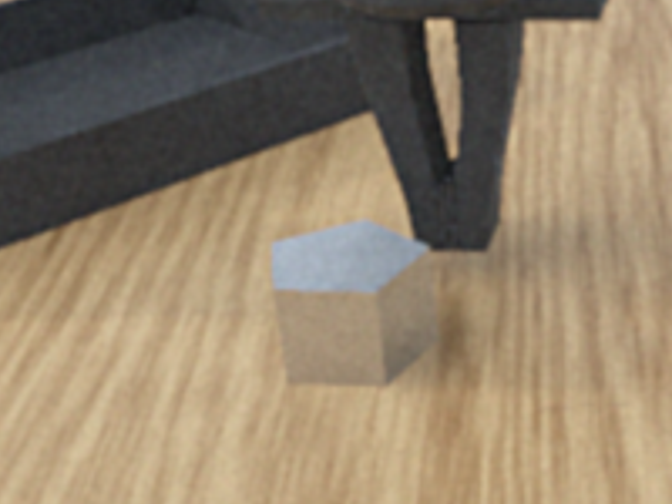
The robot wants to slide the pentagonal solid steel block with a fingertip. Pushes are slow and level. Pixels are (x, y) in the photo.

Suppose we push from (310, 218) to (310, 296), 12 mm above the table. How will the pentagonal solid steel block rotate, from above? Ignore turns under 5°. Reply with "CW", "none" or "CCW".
CCW
